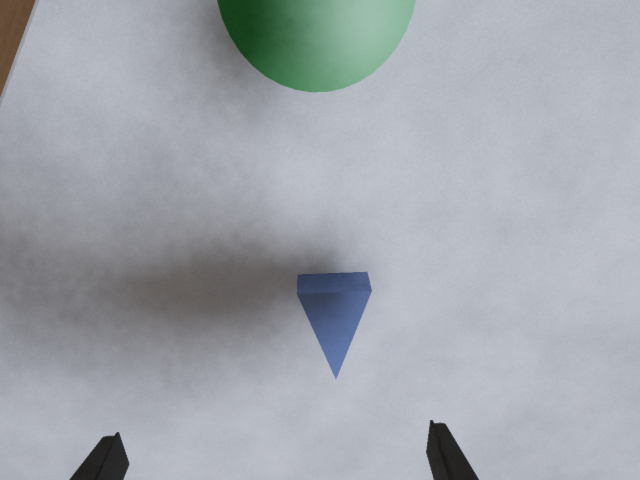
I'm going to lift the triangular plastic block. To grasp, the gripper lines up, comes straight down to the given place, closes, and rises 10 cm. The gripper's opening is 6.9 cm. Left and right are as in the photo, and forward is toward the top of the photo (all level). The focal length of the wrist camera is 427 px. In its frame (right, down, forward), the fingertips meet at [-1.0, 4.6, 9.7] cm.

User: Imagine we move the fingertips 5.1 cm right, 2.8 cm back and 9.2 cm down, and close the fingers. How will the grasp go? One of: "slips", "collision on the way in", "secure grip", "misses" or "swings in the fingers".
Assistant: collision on the way in
